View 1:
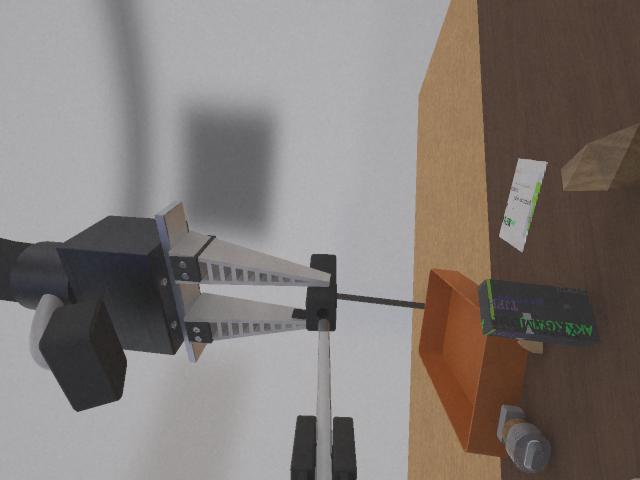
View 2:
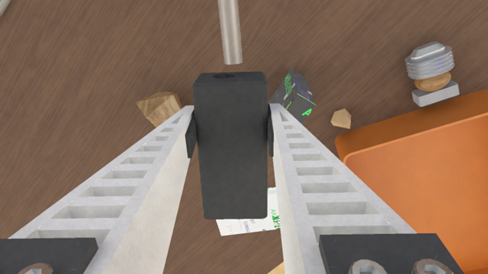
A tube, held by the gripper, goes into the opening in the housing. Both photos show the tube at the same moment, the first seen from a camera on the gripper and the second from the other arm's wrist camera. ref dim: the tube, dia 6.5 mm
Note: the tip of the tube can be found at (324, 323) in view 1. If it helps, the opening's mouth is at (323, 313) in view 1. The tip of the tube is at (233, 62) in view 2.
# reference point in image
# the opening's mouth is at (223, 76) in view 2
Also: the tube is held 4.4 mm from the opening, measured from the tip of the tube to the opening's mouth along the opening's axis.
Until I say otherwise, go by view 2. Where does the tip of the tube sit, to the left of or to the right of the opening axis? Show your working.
Leading end at (233, 62), opening at (223, 76)
Gap along the axis ≈ 4.4 mm
Pushed straight in, it lands at (234, 75)
Its miss has a component of 10.4 px to the right
Scale that way ≈ 2.8 px/mm
Offset = 10.4 / 2.8 = 3.7 mm
So: right
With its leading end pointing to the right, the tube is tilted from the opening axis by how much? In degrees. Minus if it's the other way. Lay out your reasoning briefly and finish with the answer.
Leading end at (233, 62)
10 mm back along its center line: (230, 33)
If it were straight, that would be at (232, 33)
The difference has a component of 1.6 px to the left
At about 2.93 px/mm, that's 1.6 / 2.93 = 0.5 mm
Its rear end leans asin(0.5 / 10) = 3° that way, so its leading end points to the right
So: 3
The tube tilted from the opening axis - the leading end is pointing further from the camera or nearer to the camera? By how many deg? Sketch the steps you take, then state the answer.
If it were straight, the tube would be seen about 81° from end-on
It's seen about 82° from end-on
Its rear end leans 82 - 81 = 1° further from the camera, so its leading end points nearer to the camera
So: nearer, 1 deg
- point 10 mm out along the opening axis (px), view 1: (322, 324)
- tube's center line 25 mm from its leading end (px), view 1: (324, 353)
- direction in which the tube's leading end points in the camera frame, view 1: [0.01, -0.42, 0.91]
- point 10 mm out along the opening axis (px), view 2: (222, 47)
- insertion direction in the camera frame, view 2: [0.03, 0.93, 0.38]
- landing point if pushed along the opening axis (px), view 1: (324, 318)
